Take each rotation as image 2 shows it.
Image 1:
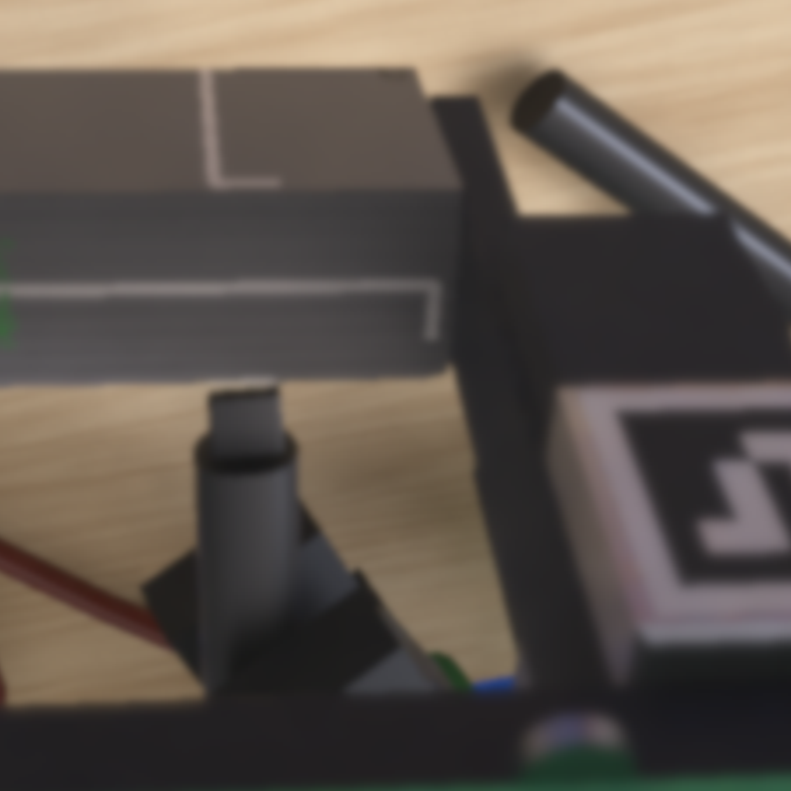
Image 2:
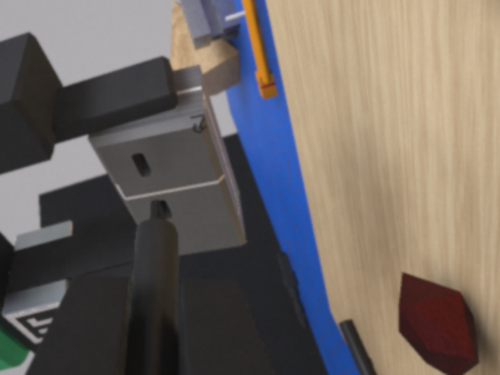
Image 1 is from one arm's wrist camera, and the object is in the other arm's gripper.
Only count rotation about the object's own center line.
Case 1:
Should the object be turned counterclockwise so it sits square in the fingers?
No

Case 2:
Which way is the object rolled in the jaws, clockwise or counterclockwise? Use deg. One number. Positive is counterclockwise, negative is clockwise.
16
